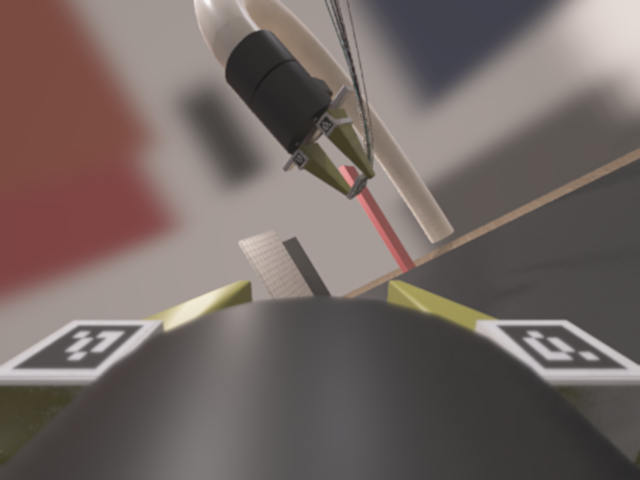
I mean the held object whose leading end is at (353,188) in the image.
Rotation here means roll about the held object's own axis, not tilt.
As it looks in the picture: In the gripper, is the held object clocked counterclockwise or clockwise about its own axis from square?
Counterclockwise
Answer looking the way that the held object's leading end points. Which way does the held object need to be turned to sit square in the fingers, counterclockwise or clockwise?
Counterclockwise
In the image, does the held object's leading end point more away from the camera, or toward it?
Toward
